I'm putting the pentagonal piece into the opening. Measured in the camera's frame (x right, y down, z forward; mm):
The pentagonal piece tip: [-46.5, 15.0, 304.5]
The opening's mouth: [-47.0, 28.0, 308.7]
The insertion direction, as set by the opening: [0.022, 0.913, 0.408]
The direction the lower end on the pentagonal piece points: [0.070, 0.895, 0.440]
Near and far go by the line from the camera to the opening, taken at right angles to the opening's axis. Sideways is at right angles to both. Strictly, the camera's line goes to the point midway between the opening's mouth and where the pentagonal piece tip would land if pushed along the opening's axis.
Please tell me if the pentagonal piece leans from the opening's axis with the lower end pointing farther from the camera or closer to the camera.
Farther
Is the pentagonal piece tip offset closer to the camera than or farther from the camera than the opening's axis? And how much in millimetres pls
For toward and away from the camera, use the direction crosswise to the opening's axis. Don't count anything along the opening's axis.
1.2 mm farther
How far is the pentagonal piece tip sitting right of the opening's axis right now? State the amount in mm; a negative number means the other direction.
1.1
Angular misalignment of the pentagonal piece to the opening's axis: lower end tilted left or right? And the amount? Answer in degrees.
3.1° right
